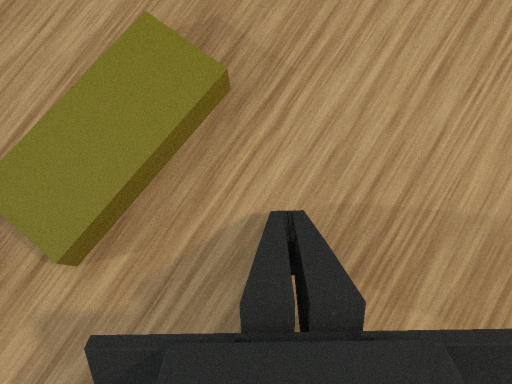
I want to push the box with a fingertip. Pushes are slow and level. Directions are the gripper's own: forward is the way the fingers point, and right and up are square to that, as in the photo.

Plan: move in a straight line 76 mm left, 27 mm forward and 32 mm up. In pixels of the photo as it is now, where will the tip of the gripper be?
(124, 144)

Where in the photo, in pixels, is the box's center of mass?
(111, 135)

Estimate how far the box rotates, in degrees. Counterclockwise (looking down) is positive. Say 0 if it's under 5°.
0

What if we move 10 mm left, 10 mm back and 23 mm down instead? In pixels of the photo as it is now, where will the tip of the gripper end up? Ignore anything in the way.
(265, 281)

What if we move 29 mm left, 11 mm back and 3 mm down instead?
(221, 247)
